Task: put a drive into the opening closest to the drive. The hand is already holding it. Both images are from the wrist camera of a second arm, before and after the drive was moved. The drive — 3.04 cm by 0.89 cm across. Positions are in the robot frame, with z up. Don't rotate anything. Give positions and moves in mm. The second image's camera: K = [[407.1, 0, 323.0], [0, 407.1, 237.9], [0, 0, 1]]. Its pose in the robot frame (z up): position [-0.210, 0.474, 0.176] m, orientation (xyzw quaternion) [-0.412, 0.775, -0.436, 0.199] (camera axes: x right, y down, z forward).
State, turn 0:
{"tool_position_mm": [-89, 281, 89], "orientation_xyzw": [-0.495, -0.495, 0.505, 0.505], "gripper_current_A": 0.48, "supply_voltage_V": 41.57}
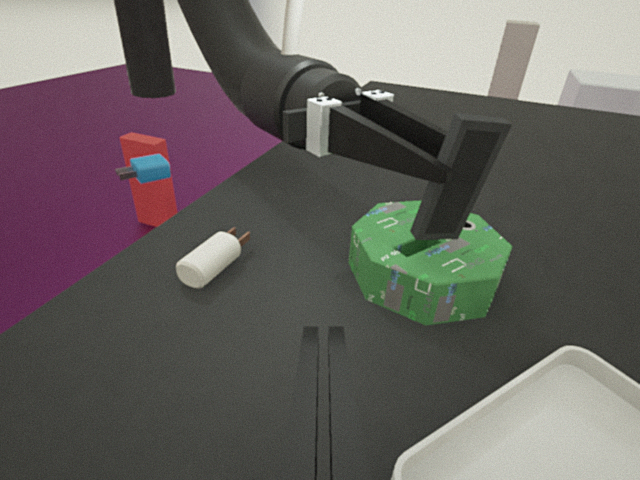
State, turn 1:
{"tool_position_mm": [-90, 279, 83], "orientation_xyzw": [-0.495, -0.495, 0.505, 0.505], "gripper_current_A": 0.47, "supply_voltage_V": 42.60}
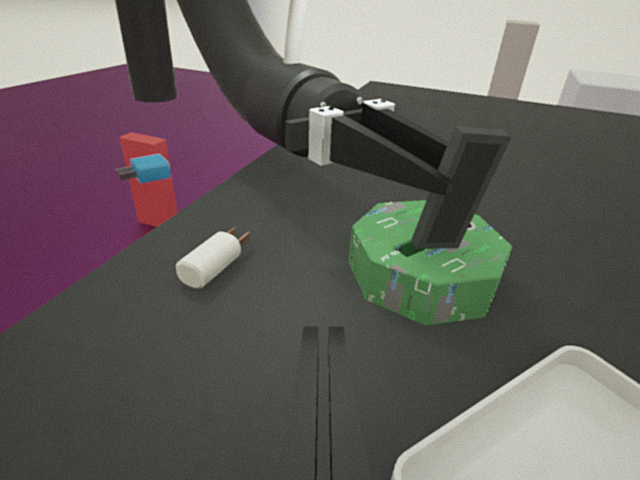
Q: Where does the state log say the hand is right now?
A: [-90, 279, 83]
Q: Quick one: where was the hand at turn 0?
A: [-89, 281, 89]
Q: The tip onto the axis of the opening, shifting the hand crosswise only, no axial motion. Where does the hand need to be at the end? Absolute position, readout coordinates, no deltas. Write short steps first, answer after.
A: Now at [-90, 279, 83]
Move by [8, 6, 0]
x: -90 + 8 = -82
y: 279 + 6 = 285
z: 83 + 0 = 83
Answer: [-82, 285, 83]
